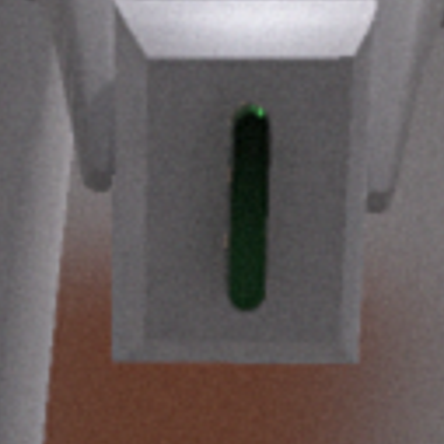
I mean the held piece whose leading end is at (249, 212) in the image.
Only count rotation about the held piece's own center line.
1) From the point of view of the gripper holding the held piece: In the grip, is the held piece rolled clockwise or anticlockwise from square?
Clockwise
